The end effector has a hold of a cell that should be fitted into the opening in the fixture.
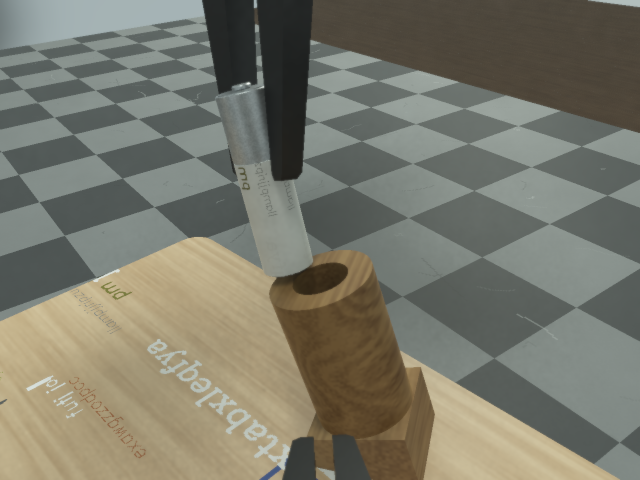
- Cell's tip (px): [288, 266]
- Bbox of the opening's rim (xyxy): [292, 262, 348, 294]
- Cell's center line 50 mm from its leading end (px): [242, 89]
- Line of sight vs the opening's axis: 62 degrees
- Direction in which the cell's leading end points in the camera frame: [0.22, 0.92, 0.33]
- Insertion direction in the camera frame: [0.30, 0.86, 0.42]
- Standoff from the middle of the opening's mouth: 2 mm
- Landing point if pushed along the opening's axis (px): [291, 272]
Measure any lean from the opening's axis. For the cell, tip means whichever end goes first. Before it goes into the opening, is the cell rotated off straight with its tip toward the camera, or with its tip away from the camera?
It's rotated with its tip toward the camera.
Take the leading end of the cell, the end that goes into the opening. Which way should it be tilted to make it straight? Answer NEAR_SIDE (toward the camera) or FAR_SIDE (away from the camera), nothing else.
FAR_SIDE
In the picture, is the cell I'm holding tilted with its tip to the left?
Yes
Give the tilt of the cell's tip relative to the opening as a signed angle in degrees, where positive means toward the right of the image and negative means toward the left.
-6°
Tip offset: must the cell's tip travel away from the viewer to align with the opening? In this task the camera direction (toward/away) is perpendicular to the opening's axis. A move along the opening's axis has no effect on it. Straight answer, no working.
No
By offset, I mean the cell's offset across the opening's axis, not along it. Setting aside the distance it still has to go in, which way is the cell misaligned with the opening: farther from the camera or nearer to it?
Farther
